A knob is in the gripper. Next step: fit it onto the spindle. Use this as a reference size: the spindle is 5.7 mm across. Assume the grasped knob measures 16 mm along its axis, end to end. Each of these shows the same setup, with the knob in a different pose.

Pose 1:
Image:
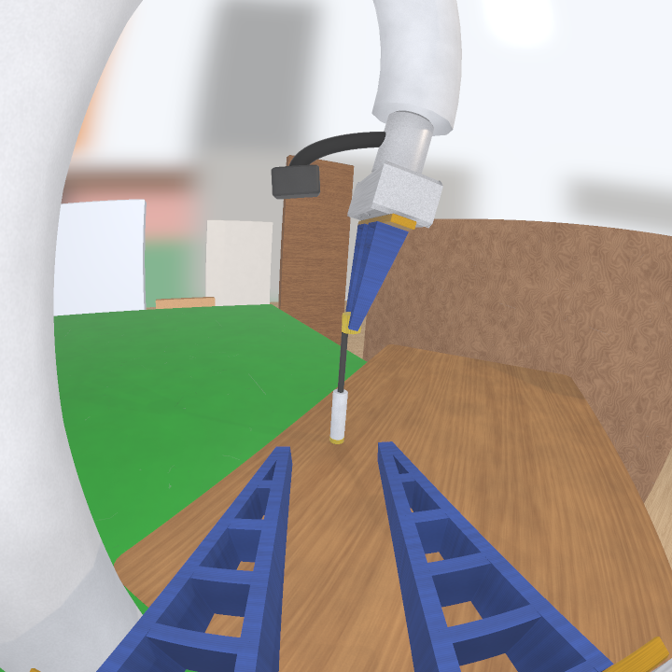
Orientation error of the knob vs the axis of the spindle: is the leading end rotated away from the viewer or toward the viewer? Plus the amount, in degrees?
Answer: Away, 2°
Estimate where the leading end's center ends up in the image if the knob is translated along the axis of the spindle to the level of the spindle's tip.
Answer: [351, 333]

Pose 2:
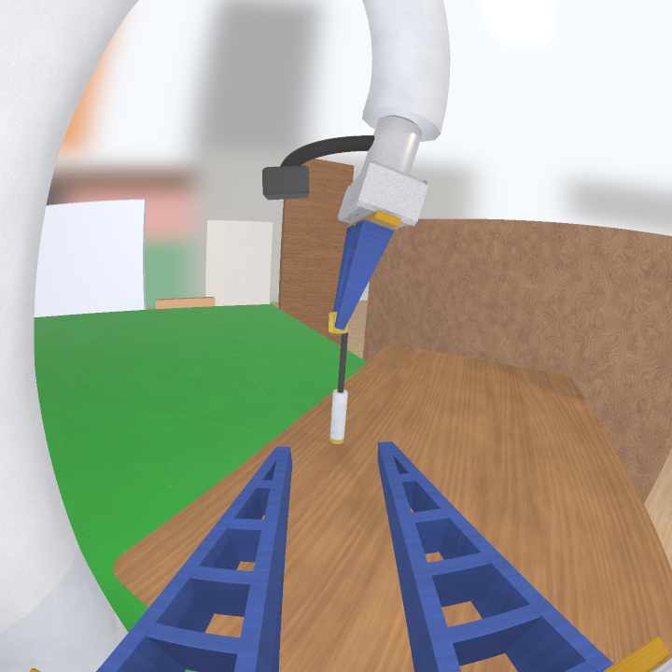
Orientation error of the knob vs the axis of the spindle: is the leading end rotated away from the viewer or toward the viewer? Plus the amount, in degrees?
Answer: Toward, 2°
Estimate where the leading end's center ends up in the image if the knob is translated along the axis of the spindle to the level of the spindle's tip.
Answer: [337, 332]

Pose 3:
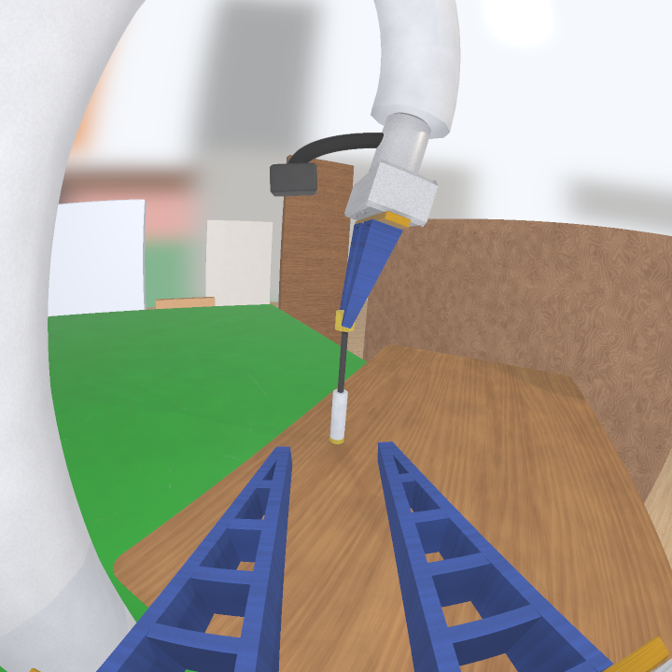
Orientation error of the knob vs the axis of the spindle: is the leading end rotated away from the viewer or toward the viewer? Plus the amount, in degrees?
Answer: Toward, 1°
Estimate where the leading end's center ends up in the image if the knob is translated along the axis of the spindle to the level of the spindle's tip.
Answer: [344, 332]
